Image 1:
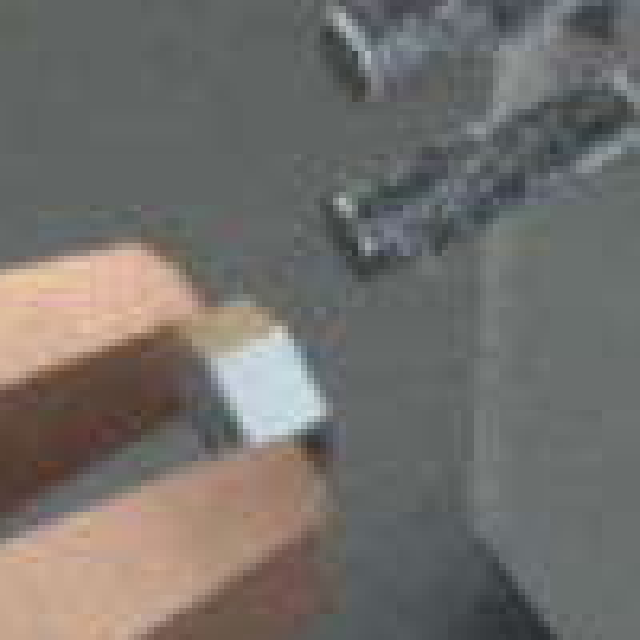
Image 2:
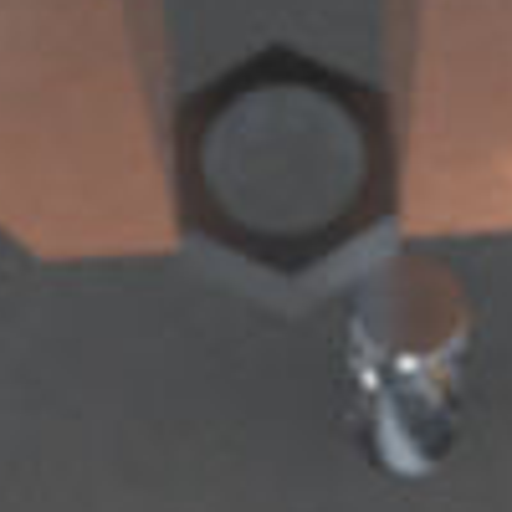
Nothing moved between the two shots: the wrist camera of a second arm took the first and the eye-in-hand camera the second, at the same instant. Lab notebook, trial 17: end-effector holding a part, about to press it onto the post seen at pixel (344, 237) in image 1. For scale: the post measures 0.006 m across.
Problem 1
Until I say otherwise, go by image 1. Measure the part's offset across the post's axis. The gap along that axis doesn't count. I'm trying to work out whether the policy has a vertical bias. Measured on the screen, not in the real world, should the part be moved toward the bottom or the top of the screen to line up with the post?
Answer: Top

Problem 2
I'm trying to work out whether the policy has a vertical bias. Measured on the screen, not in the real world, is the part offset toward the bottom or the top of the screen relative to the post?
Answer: Bottom

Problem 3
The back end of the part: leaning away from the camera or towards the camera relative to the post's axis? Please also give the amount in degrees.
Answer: 0°

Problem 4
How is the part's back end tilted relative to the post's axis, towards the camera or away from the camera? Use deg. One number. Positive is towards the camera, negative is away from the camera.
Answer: 0

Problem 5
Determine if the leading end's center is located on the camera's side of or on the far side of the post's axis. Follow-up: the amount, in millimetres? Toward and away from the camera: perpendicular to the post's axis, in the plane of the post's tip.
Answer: camera's side, 1 mm

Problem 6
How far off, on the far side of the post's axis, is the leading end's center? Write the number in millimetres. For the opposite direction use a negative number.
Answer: -1

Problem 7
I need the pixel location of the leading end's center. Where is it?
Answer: [290, 380]

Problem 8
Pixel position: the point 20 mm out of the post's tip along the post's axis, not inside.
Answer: [45, 376]

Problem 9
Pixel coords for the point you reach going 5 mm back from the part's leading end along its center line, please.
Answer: [215, 416]

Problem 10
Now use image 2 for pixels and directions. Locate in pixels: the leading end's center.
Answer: [287, 204]

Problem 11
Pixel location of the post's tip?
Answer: [409, 307]

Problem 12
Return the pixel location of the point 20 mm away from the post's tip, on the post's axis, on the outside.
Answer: [419, 139]

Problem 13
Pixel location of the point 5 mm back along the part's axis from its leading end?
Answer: [284, 160]

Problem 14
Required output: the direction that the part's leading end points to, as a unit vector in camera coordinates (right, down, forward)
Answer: [-0.02, 0.21, 0.98]

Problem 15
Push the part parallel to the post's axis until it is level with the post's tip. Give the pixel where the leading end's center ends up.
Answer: [291, 258]

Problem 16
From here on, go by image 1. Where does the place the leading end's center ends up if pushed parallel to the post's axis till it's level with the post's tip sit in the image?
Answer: [393, 331]

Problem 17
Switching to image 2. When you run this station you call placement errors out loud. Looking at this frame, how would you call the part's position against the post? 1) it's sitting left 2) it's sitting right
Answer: 1

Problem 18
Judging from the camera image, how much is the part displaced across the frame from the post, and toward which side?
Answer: 6 mm toward the left
